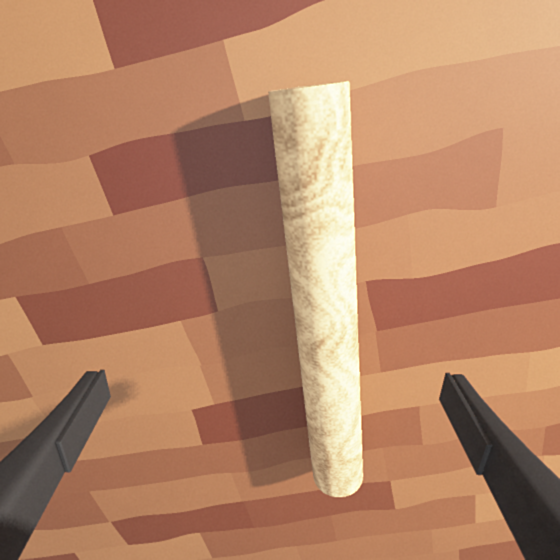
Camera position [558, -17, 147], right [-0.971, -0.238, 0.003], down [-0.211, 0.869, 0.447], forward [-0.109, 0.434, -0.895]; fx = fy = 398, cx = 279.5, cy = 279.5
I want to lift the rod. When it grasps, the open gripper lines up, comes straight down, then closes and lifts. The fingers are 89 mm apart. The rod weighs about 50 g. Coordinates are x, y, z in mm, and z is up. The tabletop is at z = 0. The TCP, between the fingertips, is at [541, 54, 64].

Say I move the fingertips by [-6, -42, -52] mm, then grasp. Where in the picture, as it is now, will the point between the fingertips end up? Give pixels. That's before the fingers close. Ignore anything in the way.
[322, 189]

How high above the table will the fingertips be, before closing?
12 mm

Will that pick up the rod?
Yes.

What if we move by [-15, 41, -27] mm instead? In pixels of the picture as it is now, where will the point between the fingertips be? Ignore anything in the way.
[289, 426]

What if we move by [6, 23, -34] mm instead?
[246, 366]
